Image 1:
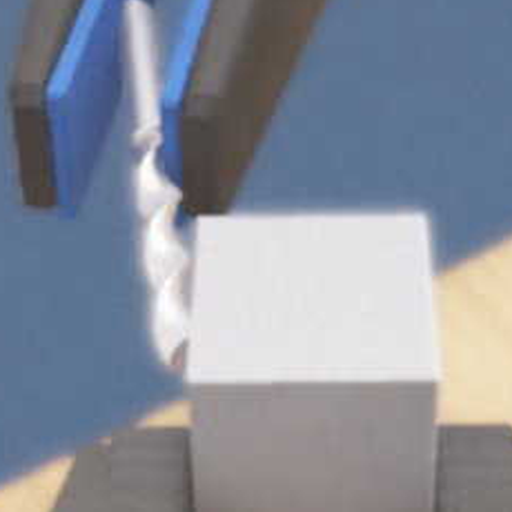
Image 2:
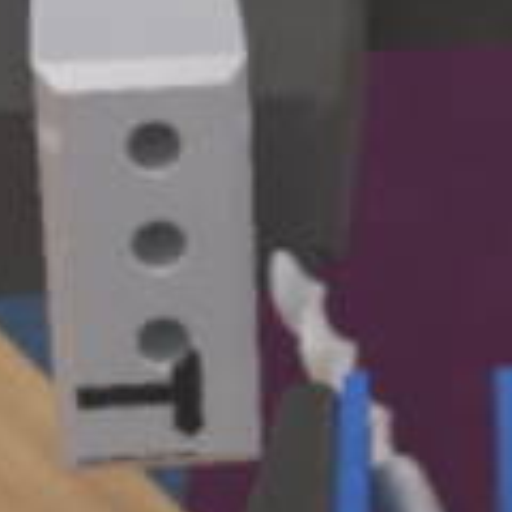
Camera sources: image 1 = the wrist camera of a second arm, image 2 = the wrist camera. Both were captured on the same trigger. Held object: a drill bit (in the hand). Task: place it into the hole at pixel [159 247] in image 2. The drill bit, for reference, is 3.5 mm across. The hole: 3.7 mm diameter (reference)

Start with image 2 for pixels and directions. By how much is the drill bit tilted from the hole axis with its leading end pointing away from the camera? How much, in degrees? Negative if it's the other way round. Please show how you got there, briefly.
If it were straight, the drill bit would be seen about 27° from end-on
It's seen about 29° from end-on
Its back end leans 29 - 27 = 2° away from the camera, so its leading end points toward the camera
=> -2
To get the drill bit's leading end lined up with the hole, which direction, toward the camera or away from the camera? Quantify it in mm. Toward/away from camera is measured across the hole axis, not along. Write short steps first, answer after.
Image 2: leading end at (287, 271), hole at (159, 247)
Image 1: leading end at (182, 355), hole at (303, 366)
Let g be the gap along the axis, d the offset away from image 2's camera, and s the offset to the right in image 2
s ≈ 8.4 mm
In image 2 it looks 2.5 mm out along the axis: 0.44 g + 0.9 d - 0.04 s = 2.5
In image 1 it looks 0.8 mm out along the axis: 0.63 g - 0.78 d + 0.07 s = 0.8
Solving: g = 2.6 mm, d = 1.9 mm
=> 1.9 mm toward
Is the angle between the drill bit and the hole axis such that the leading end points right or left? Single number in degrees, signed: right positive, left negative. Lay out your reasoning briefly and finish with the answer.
Leading end at (287, 271)
30 mm back along its center line: (399, 493)
If it were straight, that would be at (330, 496)
The difference has a component of 69.5 px right
At about 16.92 px/mm, that's 69.5 / 16.92 = 4.1 mm
Its back end leans asin(4.1 / 30) = 8° that way, so its leading end points left
=> -8
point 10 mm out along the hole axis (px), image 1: (303, 280)
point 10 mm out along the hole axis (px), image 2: (166, 313)
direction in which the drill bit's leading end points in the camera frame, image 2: [-0.25, -0.41, 0.88]
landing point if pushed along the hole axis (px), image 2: (284, 254)
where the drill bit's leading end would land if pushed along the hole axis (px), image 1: (180, 379)
